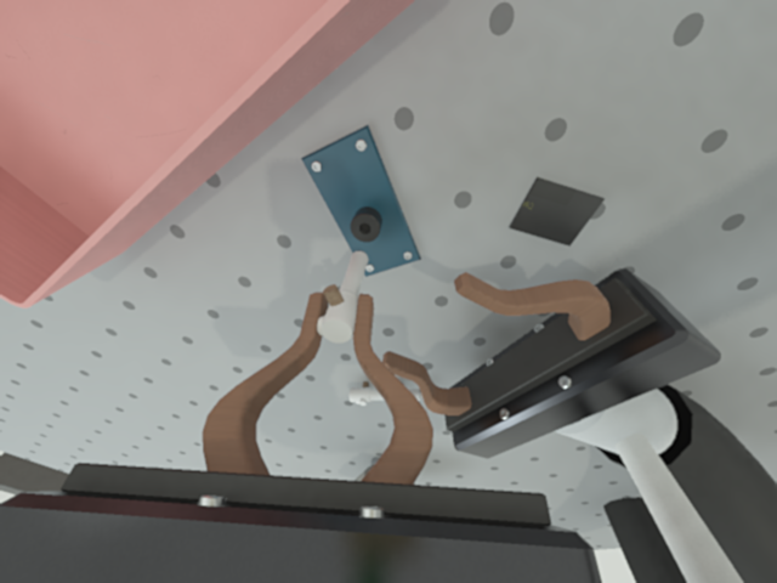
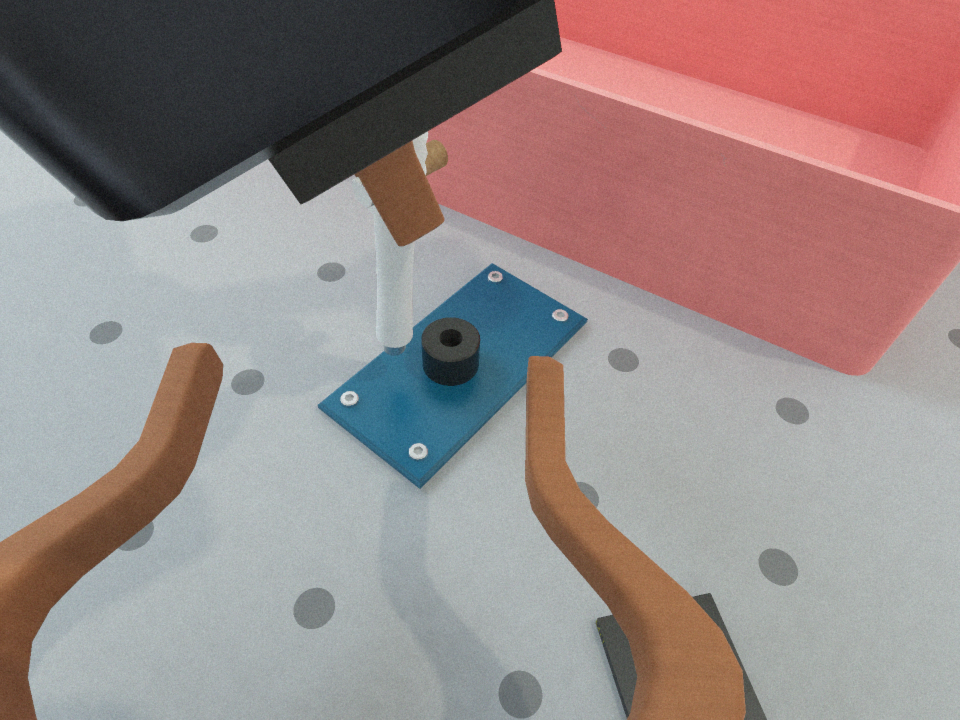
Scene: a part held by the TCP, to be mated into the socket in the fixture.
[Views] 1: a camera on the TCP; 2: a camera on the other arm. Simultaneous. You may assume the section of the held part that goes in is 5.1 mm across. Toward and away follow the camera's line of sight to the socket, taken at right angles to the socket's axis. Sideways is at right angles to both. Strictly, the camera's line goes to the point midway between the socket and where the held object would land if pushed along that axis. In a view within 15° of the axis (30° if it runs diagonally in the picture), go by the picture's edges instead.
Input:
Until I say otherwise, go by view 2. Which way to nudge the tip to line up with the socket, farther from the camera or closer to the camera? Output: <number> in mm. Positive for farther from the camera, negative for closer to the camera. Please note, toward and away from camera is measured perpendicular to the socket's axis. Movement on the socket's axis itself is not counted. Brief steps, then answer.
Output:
View 2: tip at (394, 347), socket at (450, 337)
View 1: tip at (360, 254), socket at (365, 228)
Let g be the gap along the axis, d the offset away from view 2's camera, and s the offset to the right in view 2
s ≈ -13.4 mm
In view 2 it looks -2.4 mm out along the axis: 0.66 g + 0.75 d + 0.05 s = -2.4
In view 1 it looks 2.6 mm across the axis (right is positive): -1.0 d = 2.6
Solving: g = 0.3 mm, d = -2.6 mm
So: 2.6
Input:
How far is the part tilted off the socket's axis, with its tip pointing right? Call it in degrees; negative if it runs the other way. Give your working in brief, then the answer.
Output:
Tip at (394, 347)
30 mm back along its center line: (394, 250)
If it were straight, that would be at (384, 249)
The difference has a component of 10.3 px right
At about 5.09 px/mm, that's 10.3 / 5.09 = 2.0 mm
Its back end leans asin(2.0 / 30) = 4° that way, so its tip points left
So: -4
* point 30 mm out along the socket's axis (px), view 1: (352, 261)
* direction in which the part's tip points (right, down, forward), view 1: [0.06, -0.57, 0.82]
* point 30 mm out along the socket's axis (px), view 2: (451, 240)
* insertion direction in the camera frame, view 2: [-0.03, 0.62, 0.78]
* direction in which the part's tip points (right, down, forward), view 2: [-0.10, 0.61, 0.78]
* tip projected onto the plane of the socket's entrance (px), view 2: (394, 348)
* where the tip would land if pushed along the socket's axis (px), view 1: (361, 254)
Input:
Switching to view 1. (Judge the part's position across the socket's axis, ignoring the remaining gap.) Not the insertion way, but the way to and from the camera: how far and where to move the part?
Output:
13.4 mm closer to the camera
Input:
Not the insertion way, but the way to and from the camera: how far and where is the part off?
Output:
13.4 mm too far from the camera
